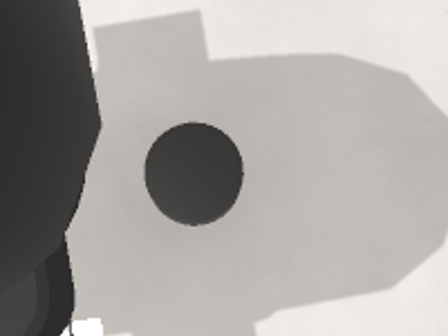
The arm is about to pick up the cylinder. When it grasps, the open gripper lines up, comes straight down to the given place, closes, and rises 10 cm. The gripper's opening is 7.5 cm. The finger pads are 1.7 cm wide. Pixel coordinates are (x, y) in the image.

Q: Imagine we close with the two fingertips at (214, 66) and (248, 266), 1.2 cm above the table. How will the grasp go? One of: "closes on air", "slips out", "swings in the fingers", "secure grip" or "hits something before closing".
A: secure grip
